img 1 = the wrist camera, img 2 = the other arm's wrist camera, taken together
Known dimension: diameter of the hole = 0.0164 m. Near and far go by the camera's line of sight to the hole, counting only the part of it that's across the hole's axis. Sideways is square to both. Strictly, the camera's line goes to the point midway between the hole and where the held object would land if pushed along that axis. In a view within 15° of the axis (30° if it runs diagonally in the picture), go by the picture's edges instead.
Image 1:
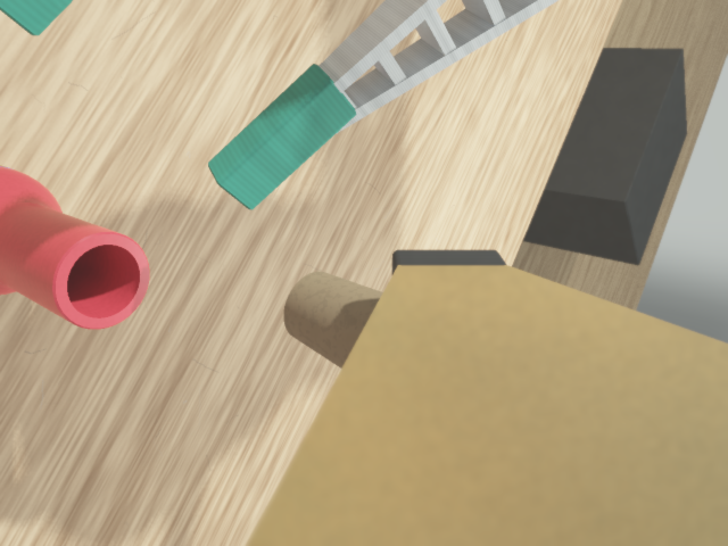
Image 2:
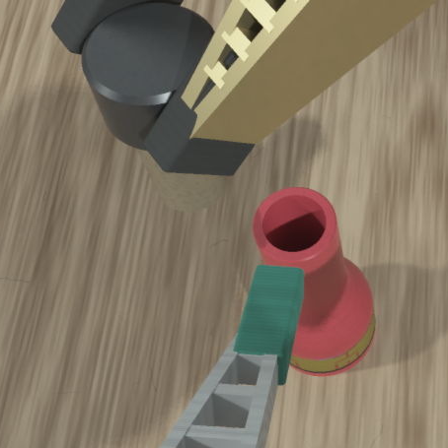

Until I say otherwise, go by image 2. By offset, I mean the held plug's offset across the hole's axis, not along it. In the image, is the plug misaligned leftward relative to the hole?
Yes

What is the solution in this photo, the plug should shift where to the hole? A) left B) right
B

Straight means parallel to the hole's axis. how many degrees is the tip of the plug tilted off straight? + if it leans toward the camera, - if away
+3.6°

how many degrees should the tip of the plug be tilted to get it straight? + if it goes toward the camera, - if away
-3.6°

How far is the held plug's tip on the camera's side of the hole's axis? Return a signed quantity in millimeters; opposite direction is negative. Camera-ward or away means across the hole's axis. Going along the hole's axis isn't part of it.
5.5

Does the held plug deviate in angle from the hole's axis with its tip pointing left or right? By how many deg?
left, 4.4°

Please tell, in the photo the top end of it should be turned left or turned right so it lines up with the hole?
left
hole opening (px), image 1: (105, 281)
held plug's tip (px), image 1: (311, 305)
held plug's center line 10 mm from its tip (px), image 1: (347, 323)
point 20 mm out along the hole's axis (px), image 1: (158, 306)
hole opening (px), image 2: (294, 223)
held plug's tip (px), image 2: (191, 182)
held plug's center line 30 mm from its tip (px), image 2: (161, 86)
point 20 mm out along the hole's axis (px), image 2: (283, 185)
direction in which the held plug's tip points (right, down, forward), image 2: [-0.03, 0.48, 0.88]
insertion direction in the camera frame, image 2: [0.02, 0.40, 0.92]
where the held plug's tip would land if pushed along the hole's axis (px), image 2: (232, 266)
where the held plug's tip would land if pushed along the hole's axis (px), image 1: (181, 258)
